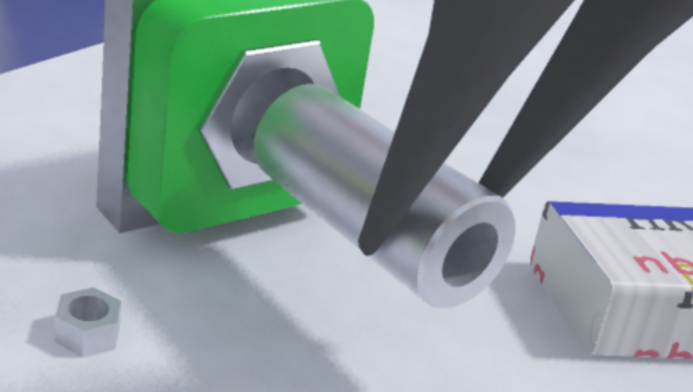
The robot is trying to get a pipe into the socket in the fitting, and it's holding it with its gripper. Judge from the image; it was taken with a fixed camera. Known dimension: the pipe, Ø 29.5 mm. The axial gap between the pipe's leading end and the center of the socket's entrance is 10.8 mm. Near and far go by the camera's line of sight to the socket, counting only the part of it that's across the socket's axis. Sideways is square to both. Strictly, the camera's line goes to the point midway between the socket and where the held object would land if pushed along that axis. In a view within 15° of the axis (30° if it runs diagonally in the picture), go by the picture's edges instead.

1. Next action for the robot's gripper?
It's lined up and straight, so push it straight in.
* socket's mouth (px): (275, 116)
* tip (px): (297, 132)
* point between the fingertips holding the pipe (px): (417, 234)
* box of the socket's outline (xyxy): [230, 67, 318, 163]
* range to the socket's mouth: 27.9 cm
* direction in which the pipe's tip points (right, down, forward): [-0.47, -0.39, 0.79]
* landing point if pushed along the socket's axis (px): (275, 116)
